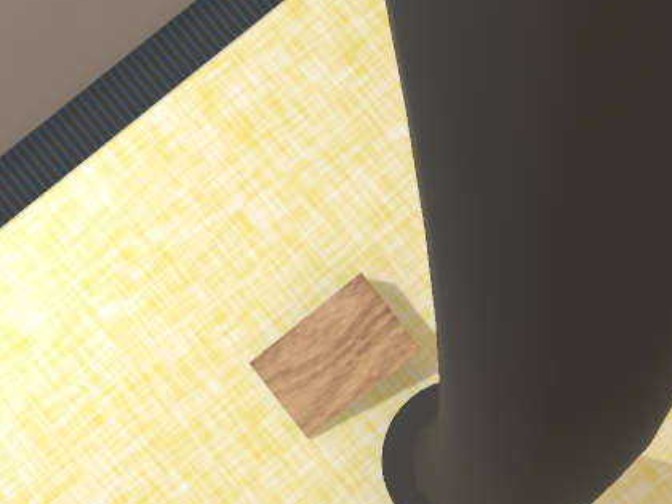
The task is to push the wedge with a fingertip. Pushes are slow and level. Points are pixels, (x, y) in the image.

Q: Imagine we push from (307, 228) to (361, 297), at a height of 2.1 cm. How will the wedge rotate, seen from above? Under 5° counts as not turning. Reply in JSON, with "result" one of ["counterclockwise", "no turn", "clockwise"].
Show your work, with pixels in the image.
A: In the image, it goes mostly down.
The center of mass is at (348, 345).
The push's line passes right of the center of mass.
Pushing down, right of the center of mass, turns it clockwise.
Answer: {"result": "clockwise"}
